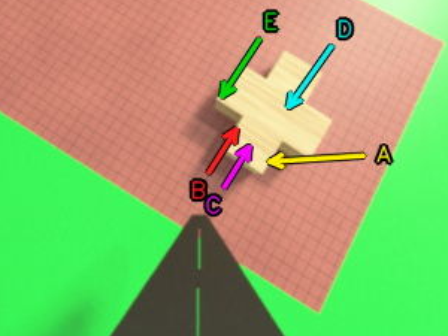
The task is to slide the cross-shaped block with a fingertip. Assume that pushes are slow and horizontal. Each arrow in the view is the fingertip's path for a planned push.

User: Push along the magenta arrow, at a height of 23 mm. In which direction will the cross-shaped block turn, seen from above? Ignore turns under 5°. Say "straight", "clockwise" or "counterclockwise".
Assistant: straight
